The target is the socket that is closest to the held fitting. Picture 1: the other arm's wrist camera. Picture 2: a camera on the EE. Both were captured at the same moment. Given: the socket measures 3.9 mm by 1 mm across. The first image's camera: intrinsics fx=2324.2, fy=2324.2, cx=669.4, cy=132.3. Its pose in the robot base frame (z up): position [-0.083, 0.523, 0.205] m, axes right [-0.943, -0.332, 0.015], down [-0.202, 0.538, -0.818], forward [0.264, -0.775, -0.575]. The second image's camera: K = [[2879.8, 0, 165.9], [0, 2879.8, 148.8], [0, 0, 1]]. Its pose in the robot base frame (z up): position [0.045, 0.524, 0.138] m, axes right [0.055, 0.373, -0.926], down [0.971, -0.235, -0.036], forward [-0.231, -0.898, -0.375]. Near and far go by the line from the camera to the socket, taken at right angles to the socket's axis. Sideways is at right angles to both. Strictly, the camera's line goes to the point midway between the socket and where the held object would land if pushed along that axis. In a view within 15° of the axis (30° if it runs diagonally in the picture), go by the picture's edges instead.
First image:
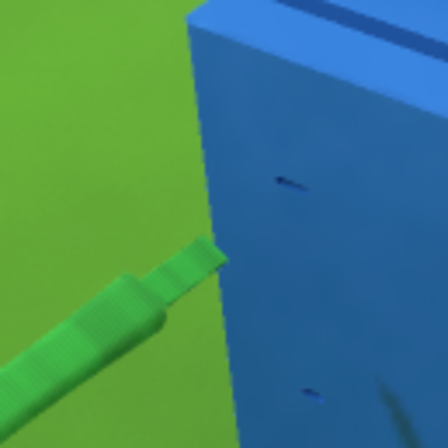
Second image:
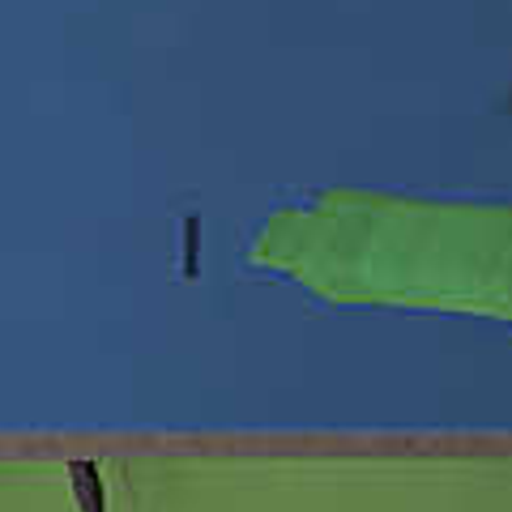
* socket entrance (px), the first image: (291, 185)
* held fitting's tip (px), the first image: (215, 248)
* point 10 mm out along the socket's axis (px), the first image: (225, 239)
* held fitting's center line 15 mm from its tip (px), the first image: (98, 333)
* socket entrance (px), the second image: (193, 246)
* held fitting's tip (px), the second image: (266, 236)
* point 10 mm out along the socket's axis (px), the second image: (258, 244)
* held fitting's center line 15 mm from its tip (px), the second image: (382, 249)
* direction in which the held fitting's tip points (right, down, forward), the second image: [-0.38, -0.02, 0.93]
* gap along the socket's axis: 12.0 mm
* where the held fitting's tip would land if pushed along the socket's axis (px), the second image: (187, 239)
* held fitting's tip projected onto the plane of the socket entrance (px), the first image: (295, 183)
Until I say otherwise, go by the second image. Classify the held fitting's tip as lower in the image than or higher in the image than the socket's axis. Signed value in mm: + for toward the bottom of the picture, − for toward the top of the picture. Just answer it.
-0.5
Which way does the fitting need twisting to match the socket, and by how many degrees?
Counterclockwise, 31°
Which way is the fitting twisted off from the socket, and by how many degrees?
Clockwise, 31°
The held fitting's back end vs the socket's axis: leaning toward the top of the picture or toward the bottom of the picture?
down
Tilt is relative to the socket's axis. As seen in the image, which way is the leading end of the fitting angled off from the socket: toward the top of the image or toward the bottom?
top
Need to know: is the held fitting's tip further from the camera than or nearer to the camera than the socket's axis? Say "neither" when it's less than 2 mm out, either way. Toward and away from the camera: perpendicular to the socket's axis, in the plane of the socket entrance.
neither
